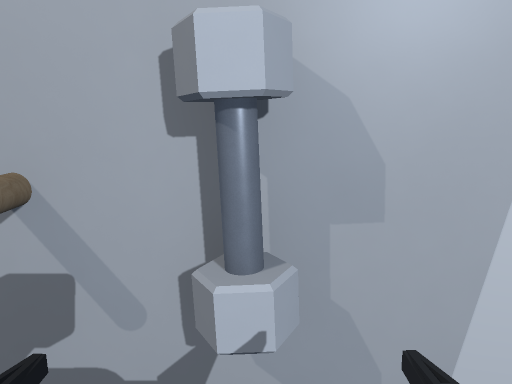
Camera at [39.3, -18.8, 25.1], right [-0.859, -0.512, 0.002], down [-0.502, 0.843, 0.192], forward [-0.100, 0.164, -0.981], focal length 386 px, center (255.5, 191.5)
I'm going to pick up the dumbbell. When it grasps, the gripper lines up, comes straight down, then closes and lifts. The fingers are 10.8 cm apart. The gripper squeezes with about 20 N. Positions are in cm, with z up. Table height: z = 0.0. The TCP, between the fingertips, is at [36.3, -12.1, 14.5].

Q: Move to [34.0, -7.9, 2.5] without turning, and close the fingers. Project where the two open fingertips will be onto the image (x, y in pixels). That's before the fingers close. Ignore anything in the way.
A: [153, 310] and [323, 309]

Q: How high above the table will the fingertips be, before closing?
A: 2.5 cm

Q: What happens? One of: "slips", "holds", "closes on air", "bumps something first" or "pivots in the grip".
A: pivots in the grip
